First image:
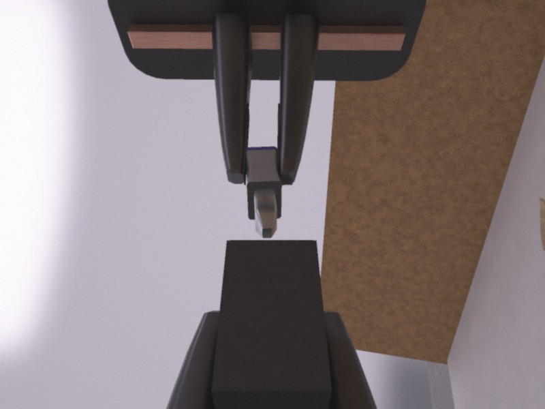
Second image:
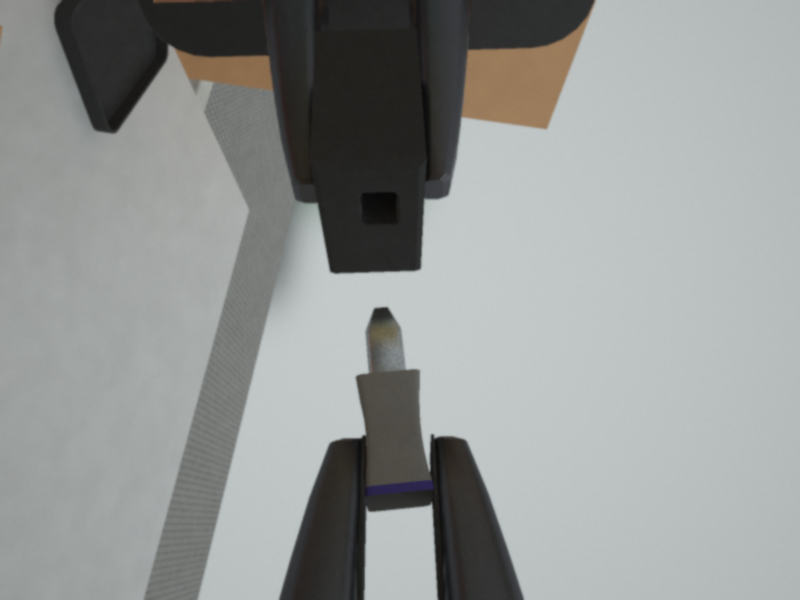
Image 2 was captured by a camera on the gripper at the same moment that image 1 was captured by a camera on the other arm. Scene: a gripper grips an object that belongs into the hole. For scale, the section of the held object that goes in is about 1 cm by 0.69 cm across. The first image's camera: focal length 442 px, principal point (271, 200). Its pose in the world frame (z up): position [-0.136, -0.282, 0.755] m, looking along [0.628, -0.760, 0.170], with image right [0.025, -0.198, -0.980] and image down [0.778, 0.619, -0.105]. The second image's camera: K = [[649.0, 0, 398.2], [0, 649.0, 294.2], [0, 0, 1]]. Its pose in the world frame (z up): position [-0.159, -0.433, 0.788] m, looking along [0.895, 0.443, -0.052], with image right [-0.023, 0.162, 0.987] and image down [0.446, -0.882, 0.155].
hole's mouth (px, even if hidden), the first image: (265, 271)
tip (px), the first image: (267, 233)
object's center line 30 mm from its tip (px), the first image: (262, 175)
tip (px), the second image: (381, 311)
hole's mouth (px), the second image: (379, 210)
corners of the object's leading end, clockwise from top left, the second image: (373, 307), (388, 306), (388, 315), (374, 317)
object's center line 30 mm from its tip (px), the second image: (396, 464)
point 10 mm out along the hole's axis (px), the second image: (380, 250)
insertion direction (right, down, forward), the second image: [-0.04, -0.87, 0.50]
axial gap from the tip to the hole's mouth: 20 mm
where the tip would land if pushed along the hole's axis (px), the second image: (379, 229)
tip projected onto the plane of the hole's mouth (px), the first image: (266, 286)

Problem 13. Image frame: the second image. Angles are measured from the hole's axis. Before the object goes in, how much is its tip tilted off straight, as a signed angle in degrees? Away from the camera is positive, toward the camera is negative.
-3°

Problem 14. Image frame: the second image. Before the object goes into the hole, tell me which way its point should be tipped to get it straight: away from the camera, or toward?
Away

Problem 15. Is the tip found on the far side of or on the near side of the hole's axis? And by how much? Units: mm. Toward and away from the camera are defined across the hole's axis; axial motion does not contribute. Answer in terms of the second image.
far side, 7 mm

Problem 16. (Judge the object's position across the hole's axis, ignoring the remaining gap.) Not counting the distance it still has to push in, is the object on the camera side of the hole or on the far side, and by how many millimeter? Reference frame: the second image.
On the far side, 7 mm.

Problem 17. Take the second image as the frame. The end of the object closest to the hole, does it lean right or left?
It leans left.

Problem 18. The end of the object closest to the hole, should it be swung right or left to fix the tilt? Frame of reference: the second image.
It should be swung right.

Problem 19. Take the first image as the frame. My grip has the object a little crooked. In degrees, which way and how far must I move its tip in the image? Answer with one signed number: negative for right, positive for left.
4°

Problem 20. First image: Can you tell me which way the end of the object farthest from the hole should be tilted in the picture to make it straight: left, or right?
Right
